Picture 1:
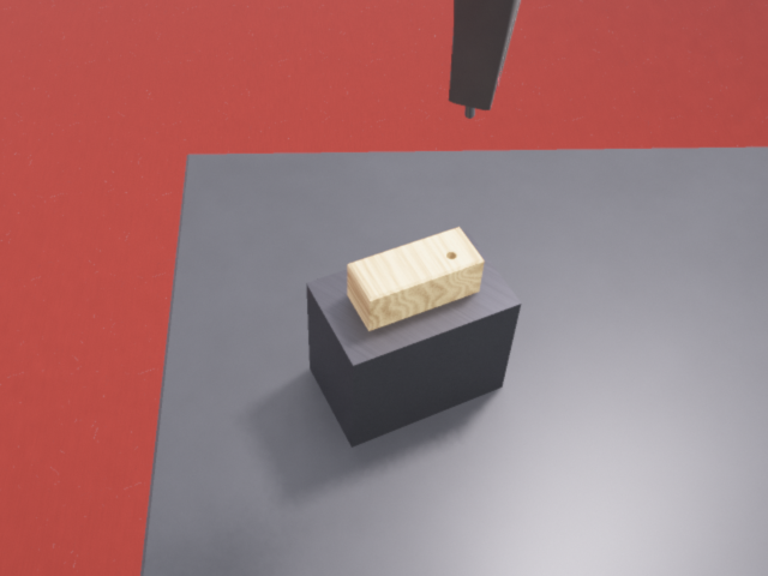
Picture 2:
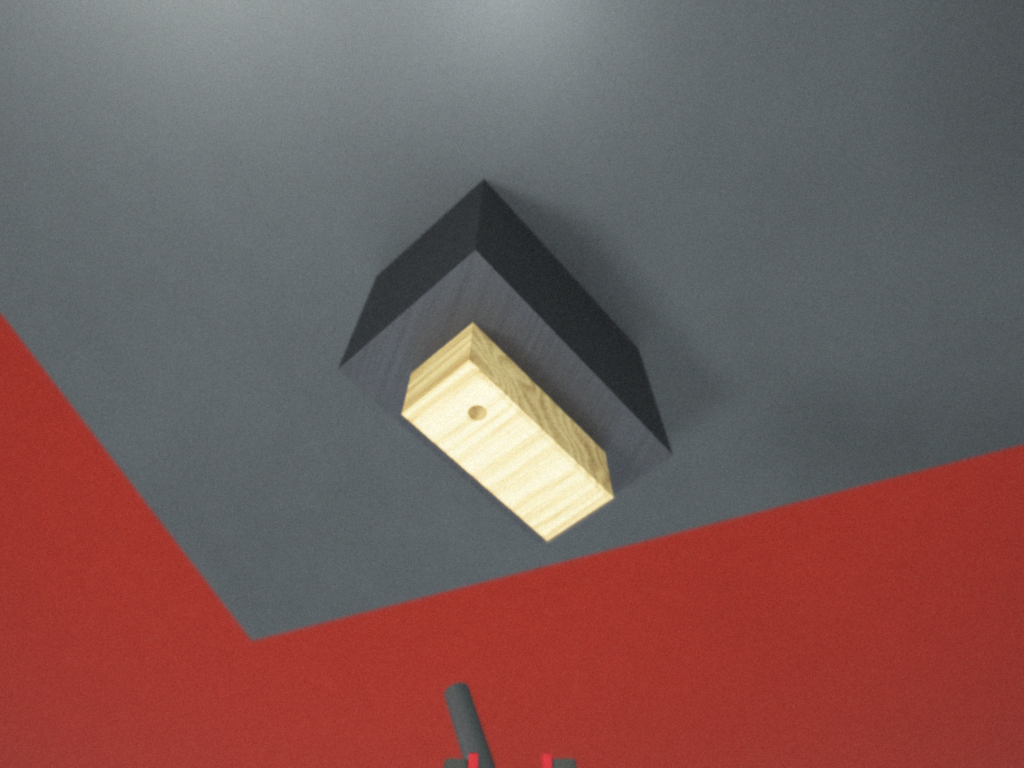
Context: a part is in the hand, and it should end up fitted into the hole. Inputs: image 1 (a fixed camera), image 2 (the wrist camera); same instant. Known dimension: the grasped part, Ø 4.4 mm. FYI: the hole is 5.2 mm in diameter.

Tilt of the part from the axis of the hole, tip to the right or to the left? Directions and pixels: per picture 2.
left
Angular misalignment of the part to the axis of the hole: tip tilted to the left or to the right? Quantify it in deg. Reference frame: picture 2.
left, 19 degrees
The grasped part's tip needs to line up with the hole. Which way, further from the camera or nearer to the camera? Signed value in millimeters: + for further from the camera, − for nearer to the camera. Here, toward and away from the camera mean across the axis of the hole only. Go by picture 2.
0
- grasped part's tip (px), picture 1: (469, 114)
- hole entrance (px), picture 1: (451, 255)
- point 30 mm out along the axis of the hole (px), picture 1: (457, 211)
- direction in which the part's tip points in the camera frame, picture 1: [0.06, 0.38, 0.92]
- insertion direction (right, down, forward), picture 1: [-0.04, 0.65, 0.76]
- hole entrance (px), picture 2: (477, 414)
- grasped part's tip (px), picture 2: (456, 691)
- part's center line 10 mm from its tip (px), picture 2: (472, 742)
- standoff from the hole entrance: 88 mm
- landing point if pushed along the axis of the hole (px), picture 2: (476, 414)
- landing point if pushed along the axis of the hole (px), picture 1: (451, 254)
